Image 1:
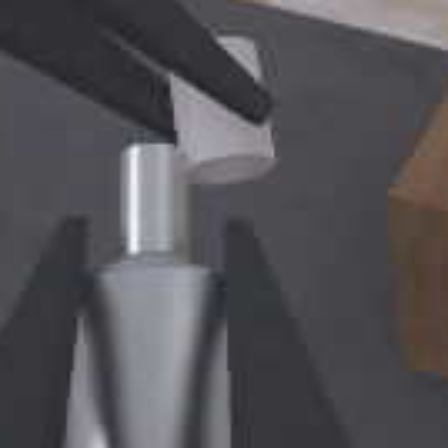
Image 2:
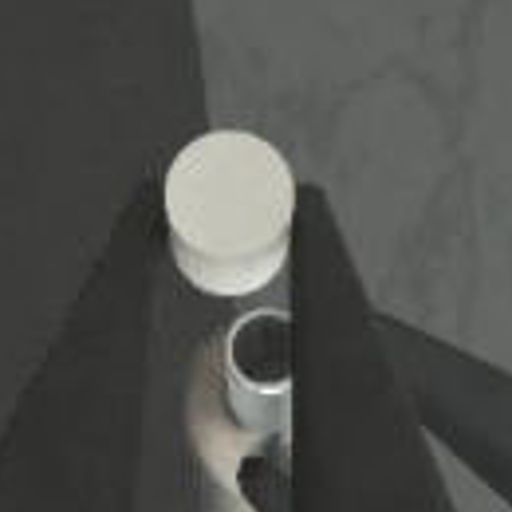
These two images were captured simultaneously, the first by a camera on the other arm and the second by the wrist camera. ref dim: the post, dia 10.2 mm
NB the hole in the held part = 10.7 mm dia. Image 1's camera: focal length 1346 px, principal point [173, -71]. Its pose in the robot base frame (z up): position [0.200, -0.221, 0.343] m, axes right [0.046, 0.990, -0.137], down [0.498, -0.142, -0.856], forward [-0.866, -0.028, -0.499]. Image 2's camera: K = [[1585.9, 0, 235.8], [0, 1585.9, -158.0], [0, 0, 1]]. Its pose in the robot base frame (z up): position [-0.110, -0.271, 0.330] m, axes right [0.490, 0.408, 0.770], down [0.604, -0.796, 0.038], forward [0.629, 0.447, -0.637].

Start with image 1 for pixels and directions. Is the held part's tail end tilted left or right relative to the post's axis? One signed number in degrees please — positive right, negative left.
-7
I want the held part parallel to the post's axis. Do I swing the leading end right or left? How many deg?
Left, 7 degrees
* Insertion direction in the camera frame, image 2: [0.05, 0.60, 0.80]
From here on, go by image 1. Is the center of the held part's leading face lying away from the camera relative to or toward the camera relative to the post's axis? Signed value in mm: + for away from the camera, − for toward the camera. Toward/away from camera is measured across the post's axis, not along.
8.7
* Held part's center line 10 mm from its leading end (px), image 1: [219, 109]
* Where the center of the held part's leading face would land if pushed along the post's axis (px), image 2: [230, 240]
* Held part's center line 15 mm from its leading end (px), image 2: [229, 203]
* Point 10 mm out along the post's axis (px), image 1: [154, 94]
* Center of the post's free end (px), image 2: [266, 349]
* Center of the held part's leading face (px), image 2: [229, 236]
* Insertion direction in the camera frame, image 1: [0.00, 0.84, -0.54]
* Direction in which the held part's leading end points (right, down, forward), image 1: [0.13, 0.88, -0.45]
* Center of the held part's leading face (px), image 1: [229, 170]
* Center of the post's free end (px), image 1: [153, 156]
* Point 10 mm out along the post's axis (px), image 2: [264, 318]
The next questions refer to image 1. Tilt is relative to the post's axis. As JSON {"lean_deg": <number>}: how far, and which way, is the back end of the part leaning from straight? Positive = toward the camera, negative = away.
{"lean_deg": 6}
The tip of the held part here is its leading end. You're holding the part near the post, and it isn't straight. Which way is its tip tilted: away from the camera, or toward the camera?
away
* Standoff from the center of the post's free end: 1.3 mm
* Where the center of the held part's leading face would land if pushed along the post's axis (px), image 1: [229, 178]
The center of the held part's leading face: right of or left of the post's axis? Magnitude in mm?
Right, 11.3 mm
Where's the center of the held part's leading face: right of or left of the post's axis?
Right
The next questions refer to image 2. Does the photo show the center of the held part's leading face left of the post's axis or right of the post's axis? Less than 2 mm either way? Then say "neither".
Left
